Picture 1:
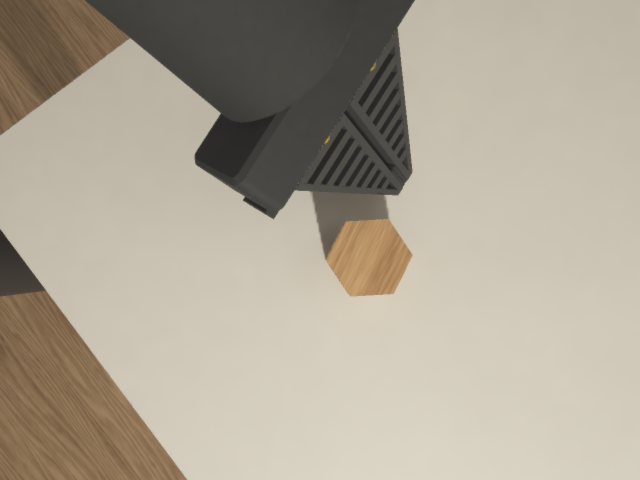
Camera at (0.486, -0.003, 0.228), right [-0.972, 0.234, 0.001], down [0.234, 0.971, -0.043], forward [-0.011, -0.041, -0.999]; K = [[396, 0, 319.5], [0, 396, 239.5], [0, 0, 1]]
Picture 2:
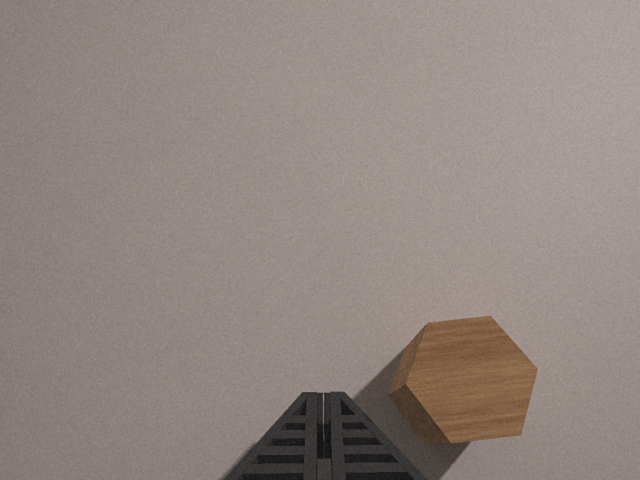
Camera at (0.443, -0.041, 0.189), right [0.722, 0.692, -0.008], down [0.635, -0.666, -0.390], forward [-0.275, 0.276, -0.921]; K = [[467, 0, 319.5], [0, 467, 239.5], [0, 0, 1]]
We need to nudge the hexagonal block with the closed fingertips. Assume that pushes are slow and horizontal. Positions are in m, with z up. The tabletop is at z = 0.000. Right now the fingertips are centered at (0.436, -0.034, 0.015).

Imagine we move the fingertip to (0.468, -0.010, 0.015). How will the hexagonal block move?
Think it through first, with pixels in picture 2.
The push goes from (323, 409) to (437, 424).
In picture 2, it goes mostly right.
The center of mass is at (453, 383). Projected to the push's height, it's at (449, 385).
The push's line passes below the center of mass.
Pushing right, below the center of mass, turns it counterclockwise.
Answer: It slides, and turns counterclockwise by about 25° (seen from above).
